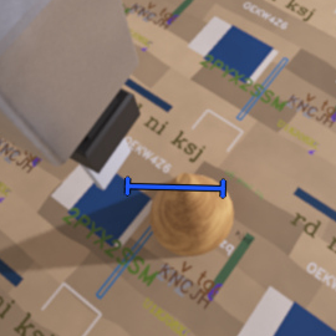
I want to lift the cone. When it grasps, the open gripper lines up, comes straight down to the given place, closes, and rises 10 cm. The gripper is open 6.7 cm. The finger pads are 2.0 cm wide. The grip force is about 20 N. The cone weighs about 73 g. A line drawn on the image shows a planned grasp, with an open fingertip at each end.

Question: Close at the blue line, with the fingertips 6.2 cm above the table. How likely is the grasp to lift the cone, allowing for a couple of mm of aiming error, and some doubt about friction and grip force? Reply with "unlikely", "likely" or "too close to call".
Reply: likely
